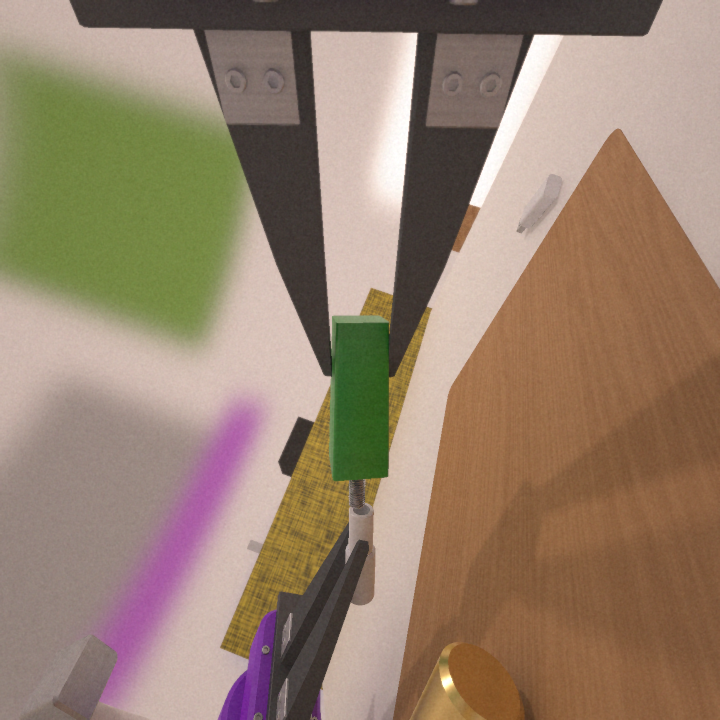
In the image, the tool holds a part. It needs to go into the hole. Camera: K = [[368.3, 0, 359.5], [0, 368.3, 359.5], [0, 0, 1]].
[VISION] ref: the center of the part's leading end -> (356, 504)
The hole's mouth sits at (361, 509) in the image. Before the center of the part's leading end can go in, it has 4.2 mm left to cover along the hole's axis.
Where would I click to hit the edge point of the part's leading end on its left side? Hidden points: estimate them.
(348, 503)
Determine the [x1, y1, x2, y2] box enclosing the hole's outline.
[352, 504, 369, 515]
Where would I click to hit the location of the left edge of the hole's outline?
(352, 509)
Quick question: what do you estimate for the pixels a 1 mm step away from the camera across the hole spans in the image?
1.3
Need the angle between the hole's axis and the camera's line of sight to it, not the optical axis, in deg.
53°
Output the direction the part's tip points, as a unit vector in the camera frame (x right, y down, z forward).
[-0.01, 0.97, 0.25]
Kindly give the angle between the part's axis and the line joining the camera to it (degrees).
54°
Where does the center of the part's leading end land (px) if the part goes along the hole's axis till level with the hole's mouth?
(356, 511)
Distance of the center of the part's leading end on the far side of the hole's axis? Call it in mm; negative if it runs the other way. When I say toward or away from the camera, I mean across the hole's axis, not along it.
-1.6
